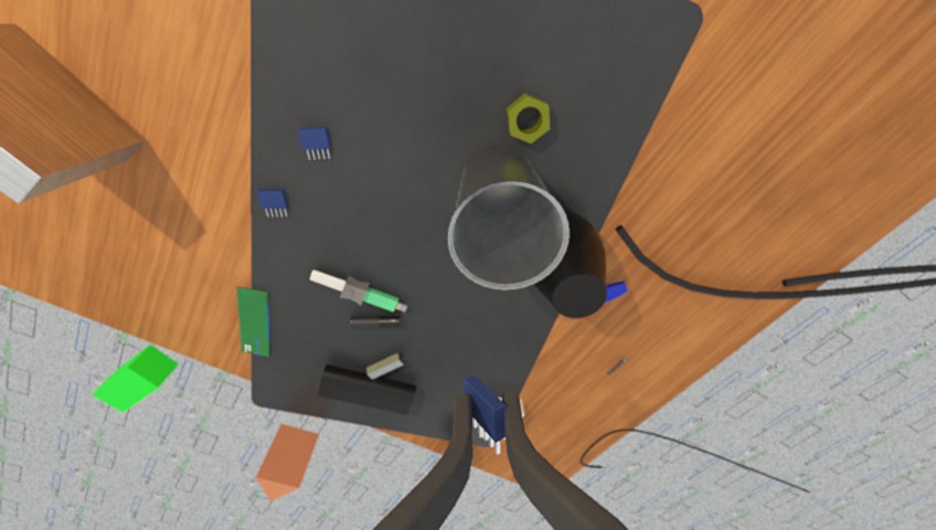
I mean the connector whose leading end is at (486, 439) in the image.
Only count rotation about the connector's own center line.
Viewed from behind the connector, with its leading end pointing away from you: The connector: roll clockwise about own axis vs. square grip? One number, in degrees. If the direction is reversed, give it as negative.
-32
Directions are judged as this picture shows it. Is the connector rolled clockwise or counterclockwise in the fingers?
Counterclockwise
